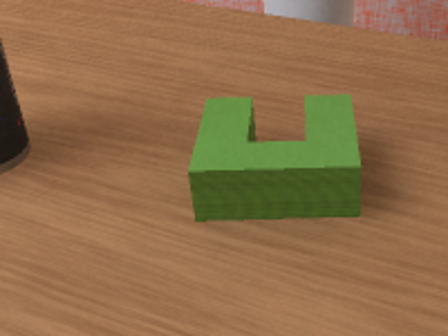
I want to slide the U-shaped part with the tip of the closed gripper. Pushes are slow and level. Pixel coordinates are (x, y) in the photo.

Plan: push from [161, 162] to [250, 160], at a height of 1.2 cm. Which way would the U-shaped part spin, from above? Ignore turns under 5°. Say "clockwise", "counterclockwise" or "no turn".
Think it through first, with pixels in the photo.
In the photo, it goes mostly right.
The center of mass is at [278, 157].
The push's line passes through the center of mass.
Pushing right, through the center of mass, slides it with almost no turn.
Answer: no turn
